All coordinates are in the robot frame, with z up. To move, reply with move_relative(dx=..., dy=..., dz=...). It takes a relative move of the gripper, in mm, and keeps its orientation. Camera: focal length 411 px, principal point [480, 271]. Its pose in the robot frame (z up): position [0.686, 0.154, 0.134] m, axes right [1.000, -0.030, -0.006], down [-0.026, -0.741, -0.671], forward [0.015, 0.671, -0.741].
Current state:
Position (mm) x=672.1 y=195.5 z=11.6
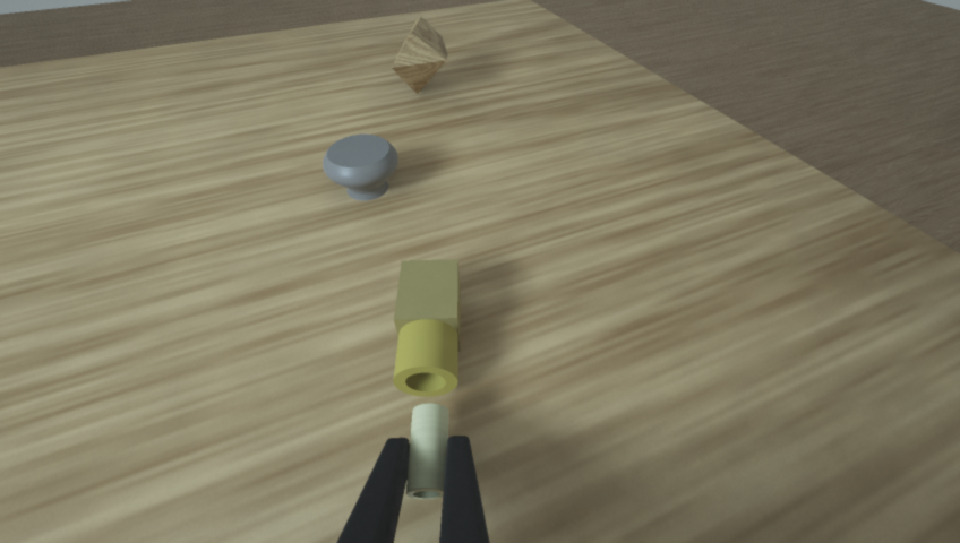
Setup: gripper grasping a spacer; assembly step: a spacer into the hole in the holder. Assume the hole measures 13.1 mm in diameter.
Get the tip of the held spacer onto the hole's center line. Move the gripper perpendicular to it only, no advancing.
move_relative(dx=-2.3, dy=0.0, dz=-1.1)
